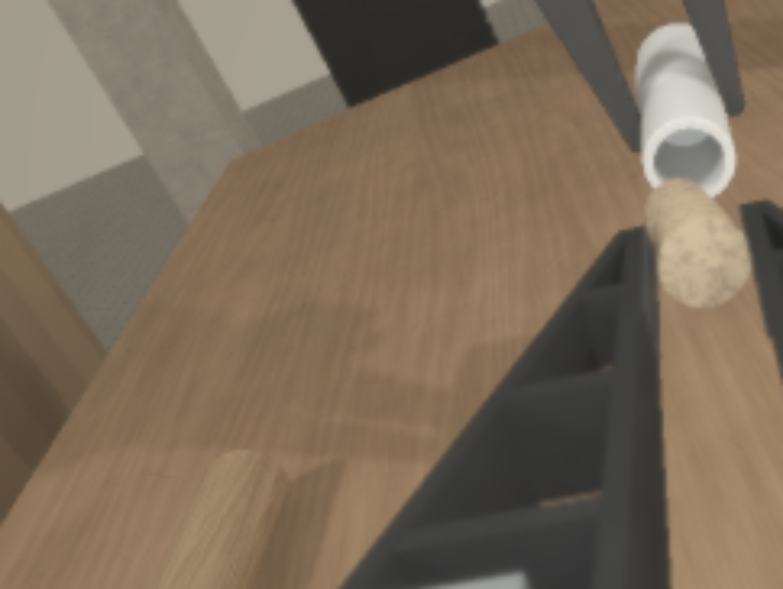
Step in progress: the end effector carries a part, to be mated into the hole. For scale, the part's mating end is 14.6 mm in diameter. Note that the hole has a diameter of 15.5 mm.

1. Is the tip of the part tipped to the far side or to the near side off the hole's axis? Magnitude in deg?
Far side, 6.9 deg
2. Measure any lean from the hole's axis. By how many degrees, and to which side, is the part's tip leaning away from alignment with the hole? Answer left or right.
7.3 degrees, left
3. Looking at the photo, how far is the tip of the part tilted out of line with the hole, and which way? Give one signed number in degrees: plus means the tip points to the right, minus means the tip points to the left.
-7.3°
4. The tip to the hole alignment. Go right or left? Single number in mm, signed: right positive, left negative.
3.4
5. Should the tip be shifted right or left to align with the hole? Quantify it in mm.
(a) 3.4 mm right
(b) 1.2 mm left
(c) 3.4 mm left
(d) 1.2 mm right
a
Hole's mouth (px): (689, 162)
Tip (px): (677, 209)
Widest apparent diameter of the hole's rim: 72 px
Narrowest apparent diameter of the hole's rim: 67 px
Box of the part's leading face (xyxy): [645, 178, 708, 239]
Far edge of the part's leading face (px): (680, 239)
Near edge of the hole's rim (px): (686, 128)
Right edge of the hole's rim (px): (725, 158)
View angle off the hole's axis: 21.6 deg
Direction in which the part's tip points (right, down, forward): [-0.09, -0.26, 0.96]
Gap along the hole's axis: 22.8 mm
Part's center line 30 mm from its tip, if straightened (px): (683, 284)
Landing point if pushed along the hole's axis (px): (673, 166)
